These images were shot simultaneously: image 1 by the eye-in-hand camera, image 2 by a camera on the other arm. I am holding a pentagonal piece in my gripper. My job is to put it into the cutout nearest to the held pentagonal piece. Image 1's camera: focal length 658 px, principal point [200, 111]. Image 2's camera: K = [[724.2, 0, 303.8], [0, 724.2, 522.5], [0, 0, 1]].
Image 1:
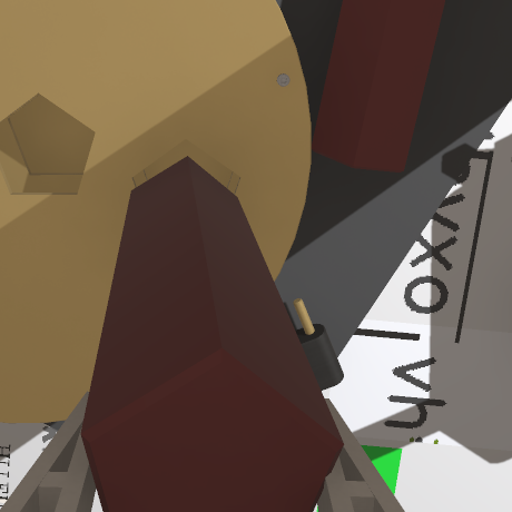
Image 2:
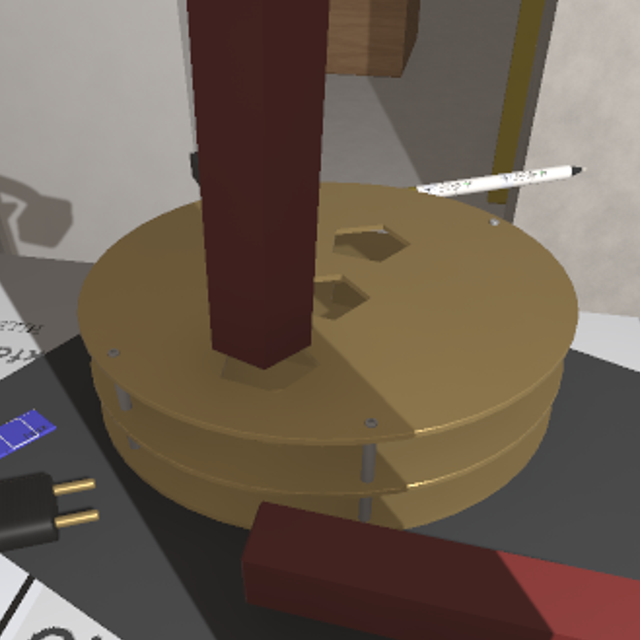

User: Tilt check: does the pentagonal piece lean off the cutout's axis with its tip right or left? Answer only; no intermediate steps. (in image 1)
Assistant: left

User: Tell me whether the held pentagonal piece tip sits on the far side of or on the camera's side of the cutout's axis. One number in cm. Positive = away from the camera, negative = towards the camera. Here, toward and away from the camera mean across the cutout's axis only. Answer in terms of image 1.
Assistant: +0.3

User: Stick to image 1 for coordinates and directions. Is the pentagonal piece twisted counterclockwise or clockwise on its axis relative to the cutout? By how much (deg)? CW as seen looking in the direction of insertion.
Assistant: 5 degrees clockwise

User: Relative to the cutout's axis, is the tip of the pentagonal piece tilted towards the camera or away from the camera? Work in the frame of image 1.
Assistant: away
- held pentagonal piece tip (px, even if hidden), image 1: [183, 209]
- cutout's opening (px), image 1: [186, 194]
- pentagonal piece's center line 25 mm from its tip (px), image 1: [185, 231]
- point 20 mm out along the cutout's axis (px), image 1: [184, 212]
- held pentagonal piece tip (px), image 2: [260, 339]
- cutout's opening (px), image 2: [268, 361]
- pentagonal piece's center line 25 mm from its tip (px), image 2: [260, 282]
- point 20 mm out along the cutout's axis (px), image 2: [265, 316]
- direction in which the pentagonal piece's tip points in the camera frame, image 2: [-0.04, 0.63, 0.77]
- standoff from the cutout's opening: 0.9 cm
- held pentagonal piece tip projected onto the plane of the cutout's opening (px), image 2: [261, 360]
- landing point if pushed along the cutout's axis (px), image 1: [184, 201]

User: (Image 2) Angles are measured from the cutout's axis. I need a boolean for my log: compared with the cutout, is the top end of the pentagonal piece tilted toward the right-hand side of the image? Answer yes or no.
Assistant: yes

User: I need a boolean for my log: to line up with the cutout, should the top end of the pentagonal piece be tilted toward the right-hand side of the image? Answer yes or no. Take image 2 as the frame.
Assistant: no
